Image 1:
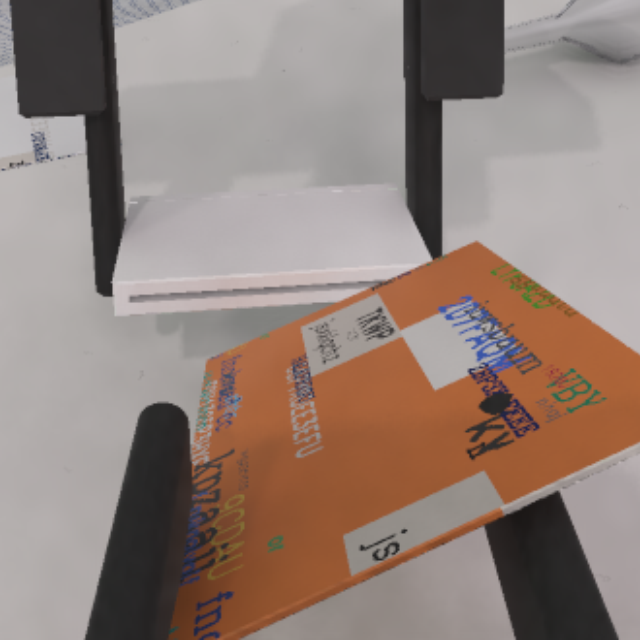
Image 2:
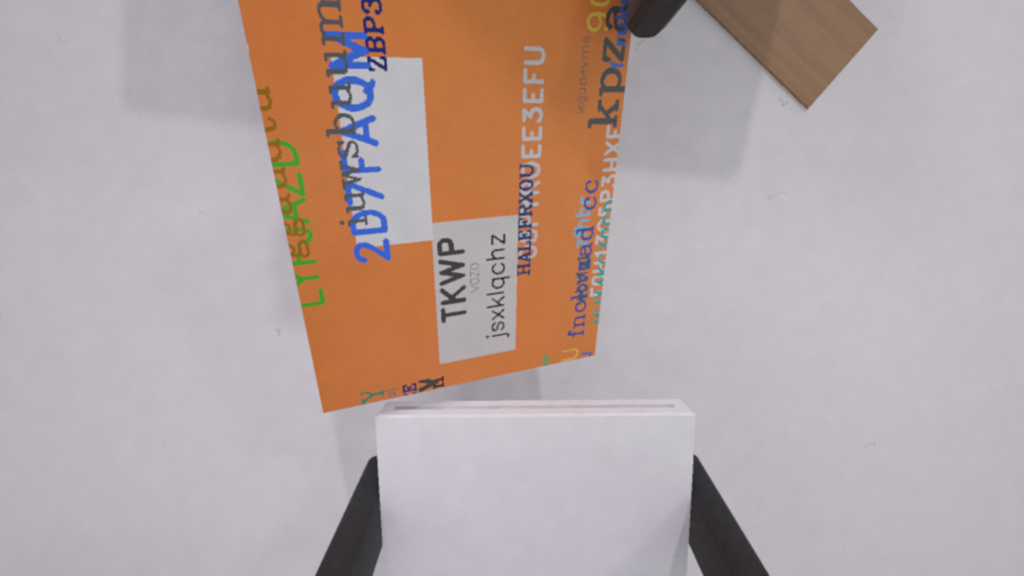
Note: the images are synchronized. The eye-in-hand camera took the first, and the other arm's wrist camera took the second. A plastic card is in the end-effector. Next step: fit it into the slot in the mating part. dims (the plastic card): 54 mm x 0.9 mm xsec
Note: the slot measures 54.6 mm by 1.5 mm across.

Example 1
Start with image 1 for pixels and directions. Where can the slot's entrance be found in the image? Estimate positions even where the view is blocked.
x=276, y=290

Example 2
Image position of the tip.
x=344, y=301

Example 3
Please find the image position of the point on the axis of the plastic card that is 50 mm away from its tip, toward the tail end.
x=384, y=396

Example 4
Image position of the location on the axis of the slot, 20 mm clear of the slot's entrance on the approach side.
x=283, y=351

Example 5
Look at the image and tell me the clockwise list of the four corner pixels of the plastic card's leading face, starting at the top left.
x=213, y=356, x=469, y=243, x=471, y=247, x=215, y=361

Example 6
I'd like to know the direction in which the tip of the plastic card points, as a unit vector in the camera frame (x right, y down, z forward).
[-0.07, 0.00, 1.00]

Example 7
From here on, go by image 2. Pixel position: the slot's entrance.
x=534, y=406

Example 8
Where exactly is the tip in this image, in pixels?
x=471, y=380

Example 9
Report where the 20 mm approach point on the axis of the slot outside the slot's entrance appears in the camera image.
x=534, y=306

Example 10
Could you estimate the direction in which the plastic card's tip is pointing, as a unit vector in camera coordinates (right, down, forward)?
[-0.02, 0.90, 0.44]

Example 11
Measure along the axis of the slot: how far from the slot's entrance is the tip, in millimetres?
5 mm

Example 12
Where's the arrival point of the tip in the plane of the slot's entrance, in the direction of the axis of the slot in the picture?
x=472, y=407

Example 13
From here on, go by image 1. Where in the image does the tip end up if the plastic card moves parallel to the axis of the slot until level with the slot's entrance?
x=340, y=286

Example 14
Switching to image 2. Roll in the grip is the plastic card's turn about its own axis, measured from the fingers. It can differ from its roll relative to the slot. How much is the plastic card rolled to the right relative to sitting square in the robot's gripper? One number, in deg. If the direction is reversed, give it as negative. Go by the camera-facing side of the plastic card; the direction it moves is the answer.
22

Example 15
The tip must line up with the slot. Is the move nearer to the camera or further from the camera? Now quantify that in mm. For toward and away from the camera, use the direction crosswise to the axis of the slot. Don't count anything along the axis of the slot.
0 mm

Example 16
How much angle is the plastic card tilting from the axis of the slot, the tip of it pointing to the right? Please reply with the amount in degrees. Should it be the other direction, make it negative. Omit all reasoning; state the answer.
-1

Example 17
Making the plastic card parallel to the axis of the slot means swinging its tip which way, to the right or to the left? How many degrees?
Right, 1 degree

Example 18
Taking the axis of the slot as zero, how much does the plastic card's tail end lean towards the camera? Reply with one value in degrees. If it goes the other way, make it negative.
17

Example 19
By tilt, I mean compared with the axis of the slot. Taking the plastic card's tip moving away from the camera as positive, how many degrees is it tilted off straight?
17°

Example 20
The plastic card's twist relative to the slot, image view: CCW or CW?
CCW
